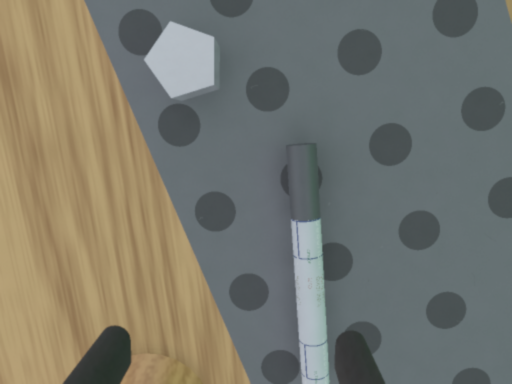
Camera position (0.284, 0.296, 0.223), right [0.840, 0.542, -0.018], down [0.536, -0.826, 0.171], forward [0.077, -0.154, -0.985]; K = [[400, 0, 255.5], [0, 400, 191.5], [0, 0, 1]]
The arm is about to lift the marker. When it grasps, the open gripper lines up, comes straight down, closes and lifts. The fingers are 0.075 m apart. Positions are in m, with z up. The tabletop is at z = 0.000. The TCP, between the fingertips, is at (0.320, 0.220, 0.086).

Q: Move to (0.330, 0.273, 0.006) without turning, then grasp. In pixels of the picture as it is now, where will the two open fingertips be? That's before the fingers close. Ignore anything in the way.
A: (243, 203) and (379, 205)

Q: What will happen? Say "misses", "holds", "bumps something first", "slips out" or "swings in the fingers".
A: holds

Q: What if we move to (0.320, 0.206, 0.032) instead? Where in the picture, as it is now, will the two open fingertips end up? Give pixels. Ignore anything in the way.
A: (152, 309) and (299, 313)

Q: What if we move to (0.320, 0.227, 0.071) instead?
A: (152, 314) and (336, 318)

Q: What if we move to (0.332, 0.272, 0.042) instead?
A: (241, 222) and (404, 225)

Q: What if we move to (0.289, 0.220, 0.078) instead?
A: (72, 296) and (265, 300)

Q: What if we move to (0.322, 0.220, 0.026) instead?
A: (173, 285) and (317, 288)
